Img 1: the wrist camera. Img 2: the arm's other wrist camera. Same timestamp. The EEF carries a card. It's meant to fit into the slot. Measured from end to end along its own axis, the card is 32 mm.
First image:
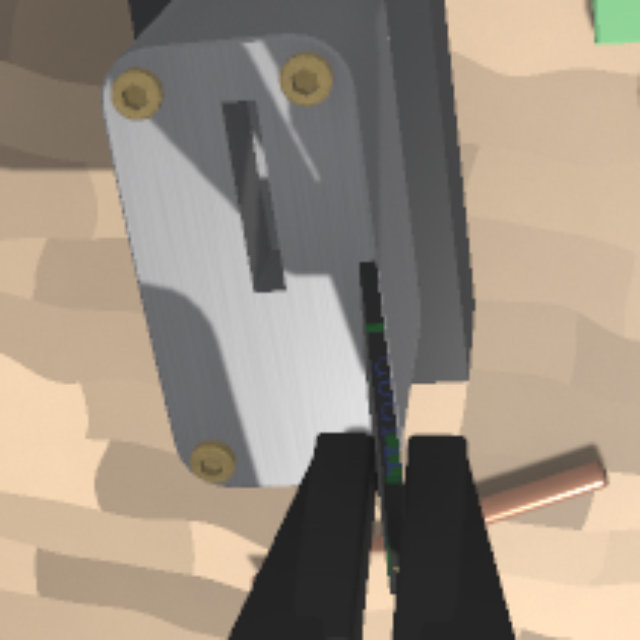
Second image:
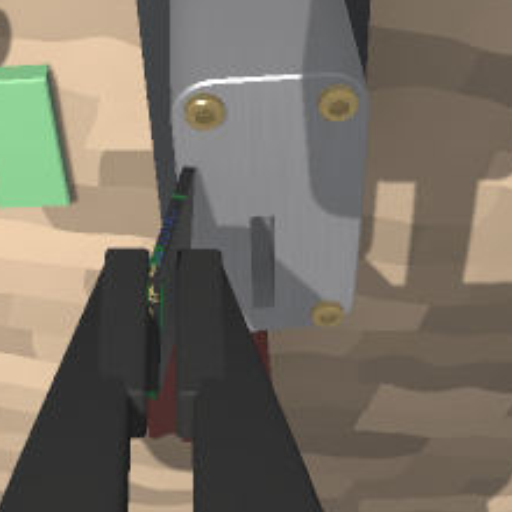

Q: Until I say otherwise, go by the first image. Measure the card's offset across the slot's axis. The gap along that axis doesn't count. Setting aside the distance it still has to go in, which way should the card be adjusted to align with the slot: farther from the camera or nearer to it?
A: Nearer
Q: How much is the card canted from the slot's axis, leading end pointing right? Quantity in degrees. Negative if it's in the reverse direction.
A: -15
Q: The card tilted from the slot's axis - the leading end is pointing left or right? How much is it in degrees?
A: Left, 15°
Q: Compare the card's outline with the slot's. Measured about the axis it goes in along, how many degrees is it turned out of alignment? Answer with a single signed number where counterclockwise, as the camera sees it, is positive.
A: -5 degrees
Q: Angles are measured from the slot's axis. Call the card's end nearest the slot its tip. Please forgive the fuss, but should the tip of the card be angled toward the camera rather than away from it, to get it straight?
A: No
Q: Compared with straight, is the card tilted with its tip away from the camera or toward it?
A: It's tilted with its tip toward the camera.
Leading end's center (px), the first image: (371, 328)
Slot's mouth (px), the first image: (254, 199)
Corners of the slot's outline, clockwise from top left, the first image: (221, 102), (255, 99), (286, 290), (254, 292)
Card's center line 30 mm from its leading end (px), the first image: (394, 524)
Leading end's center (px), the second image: (185, 229)
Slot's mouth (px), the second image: (263, 264)
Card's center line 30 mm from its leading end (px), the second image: (156, 327)
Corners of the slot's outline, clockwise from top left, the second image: (250, 217), (274, 215), (275, 307), (252, 308)
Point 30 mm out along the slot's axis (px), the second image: (276, 398)
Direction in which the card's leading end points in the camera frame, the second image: [0.13, -0.33, 0.93]
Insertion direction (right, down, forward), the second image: [-0.03, -0.61, 0.79]
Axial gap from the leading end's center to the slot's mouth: 5.2 mm
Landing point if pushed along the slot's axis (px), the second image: (185, 207)
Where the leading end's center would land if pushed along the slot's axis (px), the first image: (375, 309)
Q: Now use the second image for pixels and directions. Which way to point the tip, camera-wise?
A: Toward the camera.
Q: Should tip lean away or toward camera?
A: toward
